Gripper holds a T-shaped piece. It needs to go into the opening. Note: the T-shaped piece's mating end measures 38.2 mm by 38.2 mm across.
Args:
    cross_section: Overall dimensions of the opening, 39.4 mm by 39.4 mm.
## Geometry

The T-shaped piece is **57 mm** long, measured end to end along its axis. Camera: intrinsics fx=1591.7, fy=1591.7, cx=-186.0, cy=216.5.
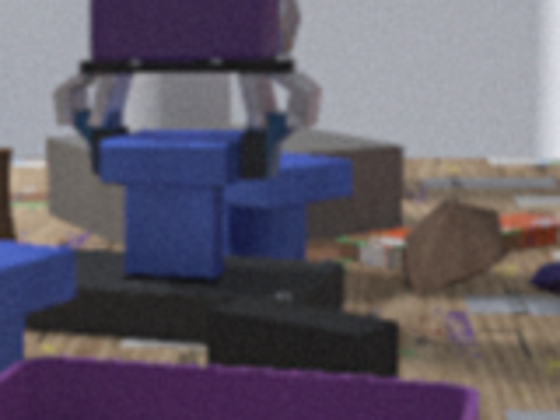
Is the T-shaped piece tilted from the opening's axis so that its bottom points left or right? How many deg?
0°

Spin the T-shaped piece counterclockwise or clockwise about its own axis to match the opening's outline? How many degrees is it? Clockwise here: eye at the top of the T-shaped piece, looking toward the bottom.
0°

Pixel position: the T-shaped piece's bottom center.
[183, 269]

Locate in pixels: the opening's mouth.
[182, 272]

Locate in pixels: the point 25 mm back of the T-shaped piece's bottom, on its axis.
[182, 211]

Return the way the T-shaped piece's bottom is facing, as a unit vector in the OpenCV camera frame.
[0.04, 0.99, 0.15]

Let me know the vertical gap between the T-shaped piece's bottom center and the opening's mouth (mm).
1.7

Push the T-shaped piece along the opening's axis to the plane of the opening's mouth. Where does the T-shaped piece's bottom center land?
[183, 272]

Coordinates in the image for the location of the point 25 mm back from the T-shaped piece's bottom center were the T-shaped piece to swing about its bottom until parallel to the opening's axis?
[182, 211]
